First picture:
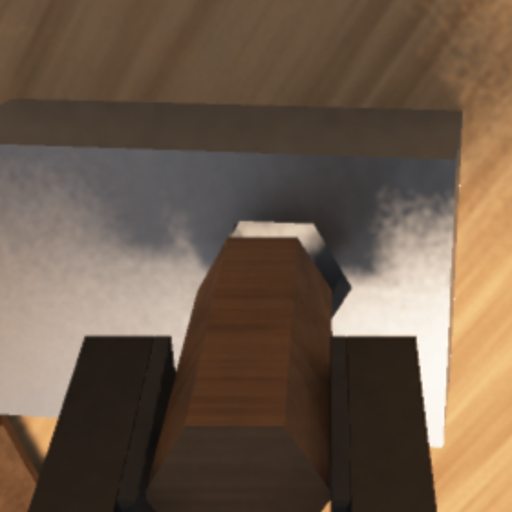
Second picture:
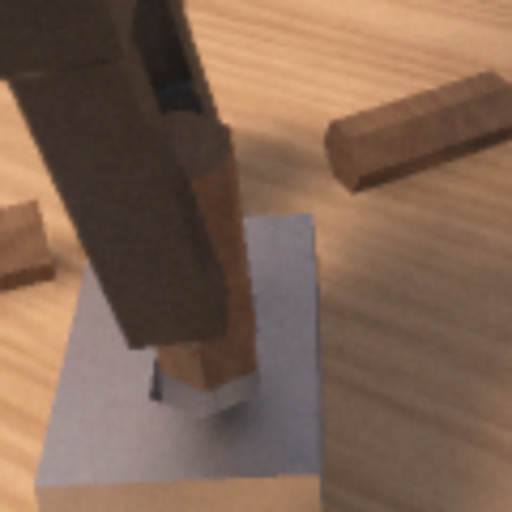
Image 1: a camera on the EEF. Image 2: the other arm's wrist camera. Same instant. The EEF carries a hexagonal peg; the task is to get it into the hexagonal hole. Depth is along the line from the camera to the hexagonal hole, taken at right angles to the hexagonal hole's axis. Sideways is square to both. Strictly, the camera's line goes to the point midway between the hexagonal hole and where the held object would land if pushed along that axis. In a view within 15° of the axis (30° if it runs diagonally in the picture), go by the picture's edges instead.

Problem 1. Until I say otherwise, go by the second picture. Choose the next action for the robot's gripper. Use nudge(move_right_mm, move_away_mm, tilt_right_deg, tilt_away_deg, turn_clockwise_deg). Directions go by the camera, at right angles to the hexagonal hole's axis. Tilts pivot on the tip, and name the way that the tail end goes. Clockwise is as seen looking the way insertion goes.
nudge(-1.1, -0.6, 1, 9, -1)
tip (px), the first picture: [264, 290]
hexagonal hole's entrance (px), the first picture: [277, 283]
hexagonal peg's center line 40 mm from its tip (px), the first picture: [239, 483]
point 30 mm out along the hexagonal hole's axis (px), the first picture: [219, 407]
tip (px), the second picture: [209, 350]
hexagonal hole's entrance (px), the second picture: [205, 374]
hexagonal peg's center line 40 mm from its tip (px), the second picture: [177, 158]
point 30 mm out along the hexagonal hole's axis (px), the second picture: [184, 218]
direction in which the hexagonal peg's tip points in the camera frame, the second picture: [0.09, 0.75, 0.65]
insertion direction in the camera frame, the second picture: [0.08, 0.85, 0.52]
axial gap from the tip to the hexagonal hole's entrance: 4.3 mm
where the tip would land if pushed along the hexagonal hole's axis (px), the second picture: [212, 371]
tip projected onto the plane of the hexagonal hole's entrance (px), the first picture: [271, 276]

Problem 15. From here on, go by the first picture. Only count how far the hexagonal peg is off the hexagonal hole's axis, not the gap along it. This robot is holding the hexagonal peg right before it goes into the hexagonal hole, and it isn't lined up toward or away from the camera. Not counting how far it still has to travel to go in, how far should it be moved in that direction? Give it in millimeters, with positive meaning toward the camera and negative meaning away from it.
-0.6 mm

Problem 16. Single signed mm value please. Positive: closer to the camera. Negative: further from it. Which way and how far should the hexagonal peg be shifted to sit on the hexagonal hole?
-0.6
